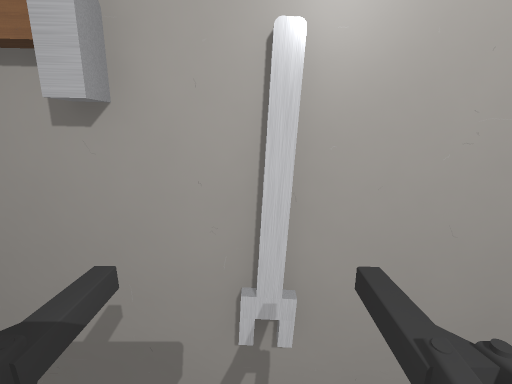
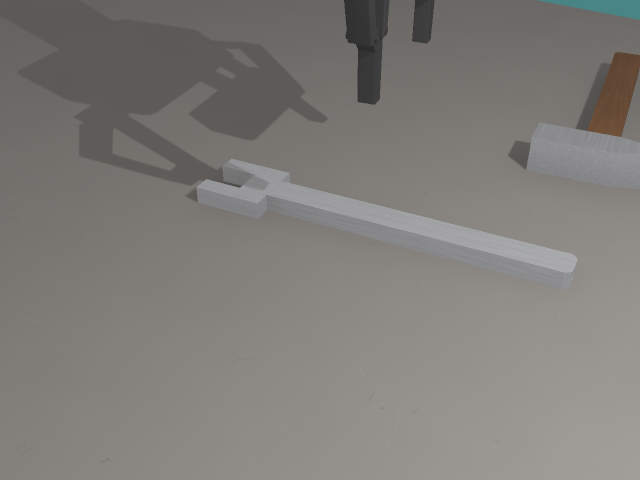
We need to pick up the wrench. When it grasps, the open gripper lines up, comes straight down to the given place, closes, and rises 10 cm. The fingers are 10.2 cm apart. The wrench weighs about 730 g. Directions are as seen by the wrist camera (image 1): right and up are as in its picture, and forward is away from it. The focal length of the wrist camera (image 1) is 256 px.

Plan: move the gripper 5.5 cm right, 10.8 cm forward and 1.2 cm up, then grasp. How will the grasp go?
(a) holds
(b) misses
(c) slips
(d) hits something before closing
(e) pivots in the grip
a
